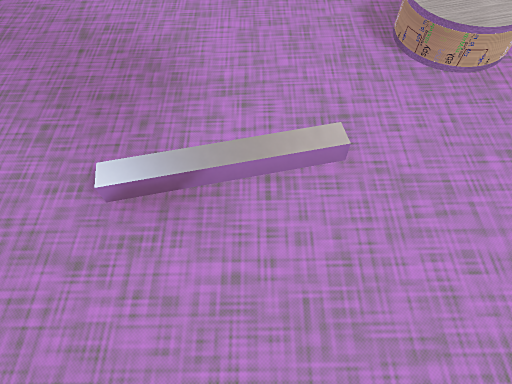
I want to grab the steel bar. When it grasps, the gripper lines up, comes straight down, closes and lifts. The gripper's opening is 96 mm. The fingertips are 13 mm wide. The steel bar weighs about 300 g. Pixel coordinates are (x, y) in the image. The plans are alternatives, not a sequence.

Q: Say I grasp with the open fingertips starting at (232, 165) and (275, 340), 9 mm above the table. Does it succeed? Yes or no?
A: No

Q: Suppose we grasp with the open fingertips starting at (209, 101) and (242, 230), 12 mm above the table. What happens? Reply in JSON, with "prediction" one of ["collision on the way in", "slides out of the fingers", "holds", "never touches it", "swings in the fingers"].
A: {"prediction": "holds"}

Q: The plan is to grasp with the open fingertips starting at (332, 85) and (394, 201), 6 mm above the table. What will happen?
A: The fingers miss it, and close on air.

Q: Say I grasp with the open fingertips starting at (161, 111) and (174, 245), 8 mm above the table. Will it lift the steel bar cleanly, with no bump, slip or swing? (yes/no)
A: yes

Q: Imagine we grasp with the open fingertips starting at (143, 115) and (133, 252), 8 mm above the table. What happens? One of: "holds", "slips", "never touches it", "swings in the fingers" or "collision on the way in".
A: holds

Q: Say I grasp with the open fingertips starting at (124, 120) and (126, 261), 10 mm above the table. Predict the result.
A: It's held firmly, and lifts cleanly.

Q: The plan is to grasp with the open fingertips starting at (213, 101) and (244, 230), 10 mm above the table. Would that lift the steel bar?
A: Yes.

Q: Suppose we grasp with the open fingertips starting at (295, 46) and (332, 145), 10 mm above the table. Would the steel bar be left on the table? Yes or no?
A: Yes
